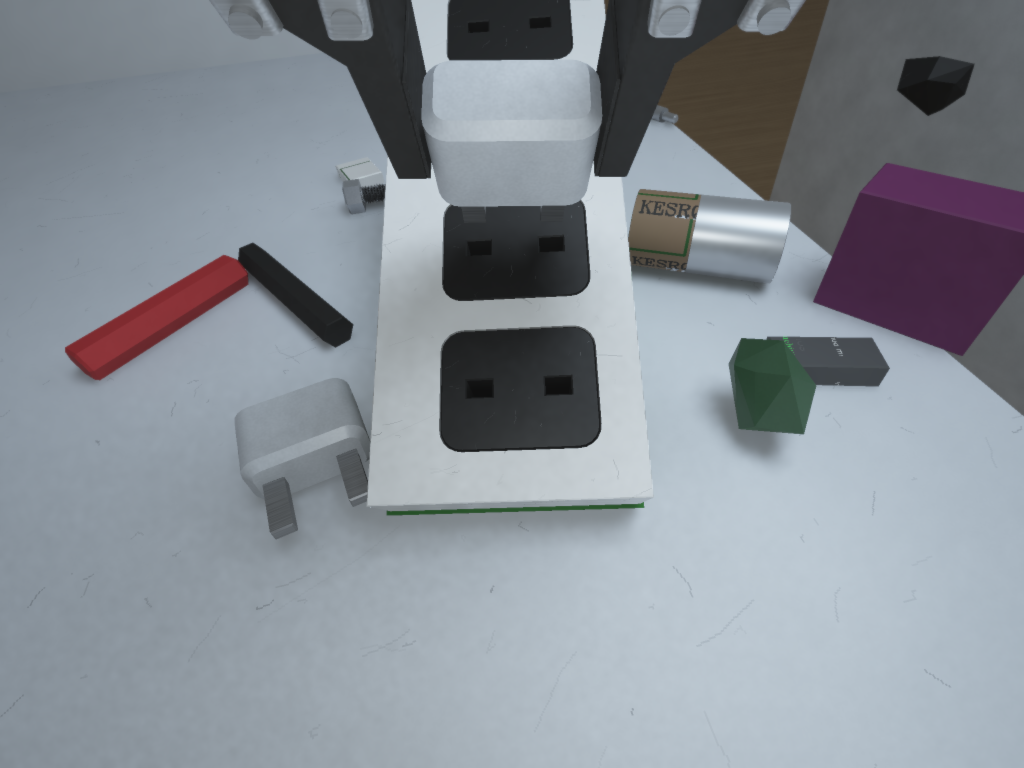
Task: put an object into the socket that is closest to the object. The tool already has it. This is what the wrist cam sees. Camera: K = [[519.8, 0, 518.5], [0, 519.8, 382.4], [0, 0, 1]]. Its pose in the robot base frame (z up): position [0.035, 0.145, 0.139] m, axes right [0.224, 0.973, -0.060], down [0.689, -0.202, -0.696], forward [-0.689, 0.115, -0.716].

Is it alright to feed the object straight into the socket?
No. Swing the object's back end 3 degrees to the left and 3 degrees away from the viewer, pivoting on its tip. Shift the object 4.1 mm toward the viewer. Then push it straight in.
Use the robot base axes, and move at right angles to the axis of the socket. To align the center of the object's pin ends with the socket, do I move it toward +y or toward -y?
-y
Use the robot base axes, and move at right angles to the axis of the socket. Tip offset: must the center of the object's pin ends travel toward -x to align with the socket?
no
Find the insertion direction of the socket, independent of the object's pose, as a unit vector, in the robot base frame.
[-0.44, 0.10, -0.89]
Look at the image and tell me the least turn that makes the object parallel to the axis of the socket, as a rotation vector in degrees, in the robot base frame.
[2, -4, -1]
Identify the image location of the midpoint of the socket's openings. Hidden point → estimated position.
(514, 245)
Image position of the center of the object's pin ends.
(513, 216)
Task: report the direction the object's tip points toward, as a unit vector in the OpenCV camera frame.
[0.00, 0.24, 0.97]
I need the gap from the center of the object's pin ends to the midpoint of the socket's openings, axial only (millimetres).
8.6 mm
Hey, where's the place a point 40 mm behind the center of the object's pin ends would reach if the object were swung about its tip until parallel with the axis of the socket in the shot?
(501, 106)
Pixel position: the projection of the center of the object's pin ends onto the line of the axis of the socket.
(513, 229)
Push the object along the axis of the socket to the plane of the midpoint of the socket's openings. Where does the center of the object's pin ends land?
(515, 233)
